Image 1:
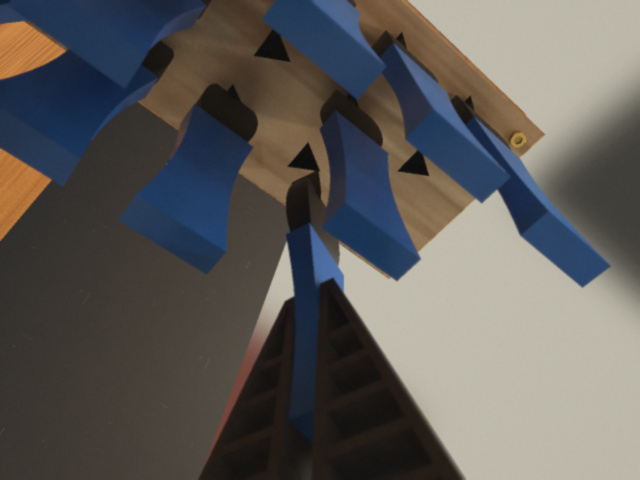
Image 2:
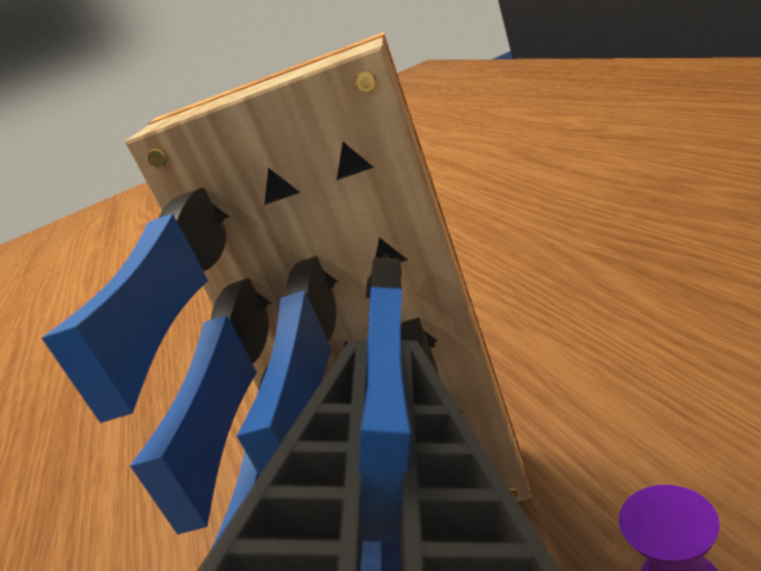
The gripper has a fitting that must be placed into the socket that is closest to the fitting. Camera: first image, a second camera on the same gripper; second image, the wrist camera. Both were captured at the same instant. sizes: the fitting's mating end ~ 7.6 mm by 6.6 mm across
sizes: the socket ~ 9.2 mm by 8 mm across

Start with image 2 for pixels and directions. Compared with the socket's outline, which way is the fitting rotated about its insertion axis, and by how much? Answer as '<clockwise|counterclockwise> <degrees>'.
clockwise 22.9
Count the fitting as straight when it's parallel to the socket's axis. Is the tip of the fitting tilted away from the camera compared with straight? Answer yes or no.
yes
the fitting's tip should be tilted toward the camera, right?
yes
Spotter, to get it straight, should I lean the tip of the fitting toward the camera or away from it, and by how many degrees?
Toward the camera, 5.7°
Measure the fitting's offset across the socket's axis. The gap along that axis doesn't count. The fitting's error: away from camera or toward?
Toward the camera.
